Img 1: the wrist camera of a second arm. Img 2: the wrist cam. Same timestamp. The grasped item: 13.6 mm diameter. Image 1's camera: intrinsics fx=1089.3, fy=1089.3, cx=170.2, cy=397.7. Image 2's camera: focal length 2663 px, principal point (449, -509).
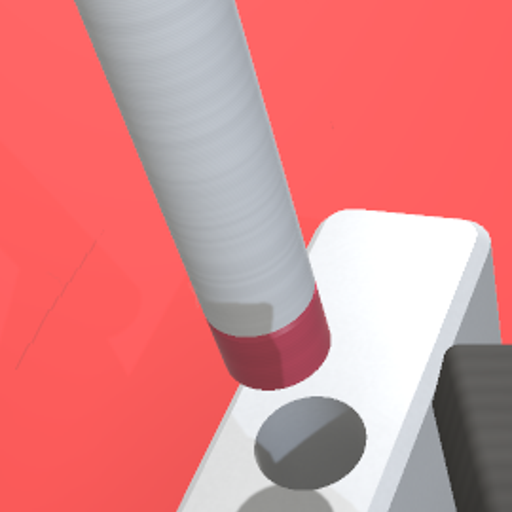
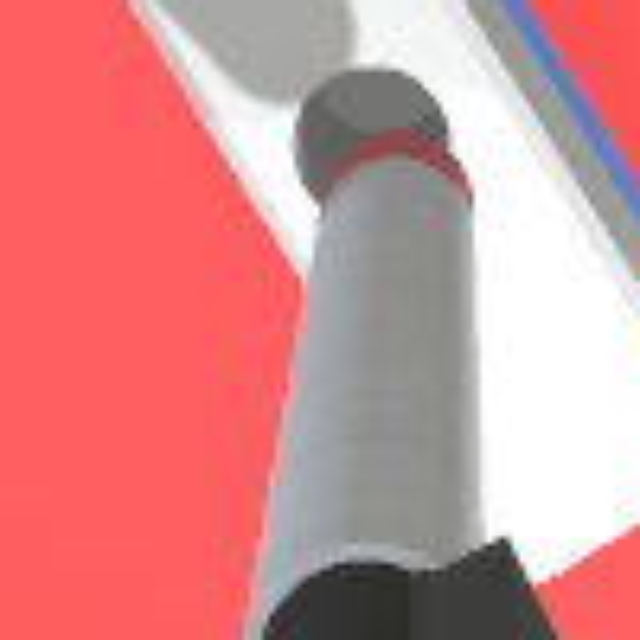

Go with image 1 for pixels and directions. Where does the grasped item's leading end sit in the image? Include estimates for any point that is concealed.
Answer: (278, 351)
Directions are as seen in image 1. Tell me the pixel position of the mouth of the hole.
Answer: (309, 442)
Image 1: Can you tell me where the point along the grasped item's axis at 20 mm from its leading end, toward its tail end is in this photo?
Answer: (239, 239)
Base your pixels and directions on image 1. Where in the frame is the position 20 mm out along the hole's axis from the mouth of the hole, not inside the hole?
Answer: (276, 348)
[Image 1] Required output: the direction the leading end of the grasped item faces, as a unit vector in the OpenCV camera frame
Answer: [0.29, 0.59, 0.75]
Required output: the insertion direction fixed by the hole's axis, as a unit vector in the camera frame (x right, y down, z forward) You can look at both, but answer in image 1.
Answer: [0.29, 0.59, 0.75]
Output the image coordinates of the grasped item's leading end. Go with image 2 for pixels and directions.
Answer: (398, 201)
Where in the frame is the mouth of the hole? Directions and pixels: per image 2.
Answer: (371, 145)
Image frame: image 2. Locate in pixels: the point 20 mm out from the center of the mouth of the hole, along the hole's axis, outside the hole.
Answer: (365, 201)
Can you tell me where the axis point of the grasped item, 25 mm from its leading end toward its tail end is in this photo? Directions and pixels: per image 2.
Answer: (392, 284)
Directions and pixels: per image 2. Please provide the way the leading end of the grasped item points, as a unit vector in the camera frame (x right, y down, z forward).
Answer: [0.00, 0.00, 1.00]
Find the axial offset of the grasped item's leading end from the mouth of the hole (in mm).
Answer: 16
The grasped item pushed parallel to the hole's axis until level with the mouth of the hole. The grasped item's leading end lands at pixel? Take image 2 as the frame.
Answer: (401, 157)
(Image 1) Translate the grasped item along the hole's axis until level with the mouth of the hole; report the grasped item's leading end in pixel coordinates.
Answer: (304, 424)
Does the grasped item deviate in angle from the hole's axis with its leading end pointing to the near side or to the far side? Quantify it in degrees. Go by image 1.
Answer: 0°
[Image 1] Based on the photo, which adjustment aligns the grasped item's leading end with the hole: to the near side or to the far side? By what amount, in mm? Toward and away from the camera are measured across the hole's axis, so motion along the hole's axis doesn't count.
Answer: 3 mm to the near side
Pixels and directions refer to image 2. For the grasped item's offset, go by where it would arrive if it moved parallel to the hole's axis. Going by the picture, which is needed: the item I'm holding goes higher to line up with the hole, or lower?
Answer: higher
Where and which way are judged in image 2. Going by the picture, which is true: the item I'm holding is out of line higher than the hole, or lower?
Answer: lower
